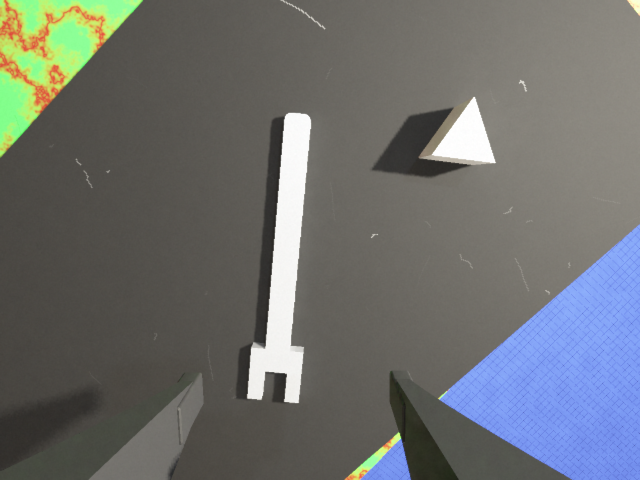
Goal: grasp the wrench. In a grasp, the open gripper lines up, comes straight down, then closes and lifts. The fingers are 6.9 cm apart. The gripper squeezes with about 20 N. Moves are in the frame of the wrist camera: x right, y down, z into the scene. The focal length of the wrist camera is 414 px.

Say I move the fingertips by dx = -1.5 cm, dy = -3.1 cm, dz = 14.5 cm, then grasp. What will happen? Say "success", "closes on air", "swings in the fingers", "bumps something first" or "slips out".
success
